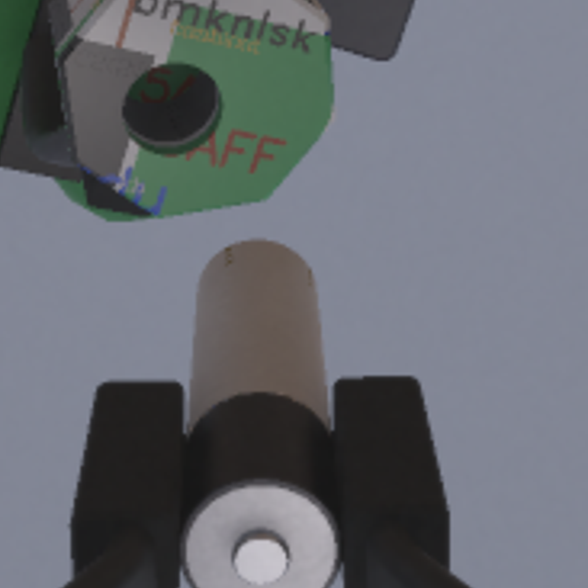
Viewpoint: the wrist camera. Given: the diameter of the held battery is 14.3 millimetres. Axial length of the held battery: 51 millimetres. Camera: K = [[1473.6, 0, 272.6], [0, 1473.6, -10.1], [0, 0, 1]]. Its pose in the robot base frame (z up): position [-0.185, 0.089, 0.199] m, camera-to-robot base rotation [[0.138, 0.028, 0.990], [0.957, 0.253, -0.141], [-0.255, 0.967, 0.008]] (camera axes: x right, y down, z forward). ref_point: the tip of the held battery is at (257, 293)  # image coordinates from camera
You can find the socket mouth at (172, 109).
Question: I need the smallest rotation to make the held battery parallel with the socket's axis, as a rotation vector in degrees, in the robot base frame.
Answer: [-2, 3, -11]
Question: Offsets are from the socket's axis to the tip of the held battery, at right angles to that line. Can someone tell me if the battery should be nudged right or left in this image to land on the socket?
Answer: It should be nudged left.
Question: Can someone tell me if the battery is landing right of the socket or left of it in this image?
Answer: It's landing right of it.
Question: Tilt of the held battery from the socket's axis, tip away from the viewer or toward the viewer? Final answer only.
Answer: away
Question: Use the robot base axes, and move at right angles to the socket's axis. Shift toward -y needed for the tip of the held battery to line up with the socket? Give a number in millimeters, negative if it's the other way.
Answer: +2
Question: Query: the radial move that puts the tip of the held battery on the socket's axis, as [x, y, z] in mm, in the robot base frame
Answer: [-0.5, -2.0, 1.3]
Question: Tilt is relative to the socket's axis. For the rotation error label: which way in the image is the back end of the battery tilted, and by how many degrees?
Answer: Left, 8°
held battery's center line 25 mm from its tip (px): (258, 402)
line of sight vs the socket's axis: 25°
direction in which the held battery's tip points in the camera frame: [-0.02, -0.24, 0.97]
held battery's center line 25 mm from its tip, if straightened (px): (302, 418)
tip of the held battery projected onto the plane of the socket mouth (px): (187, 104)
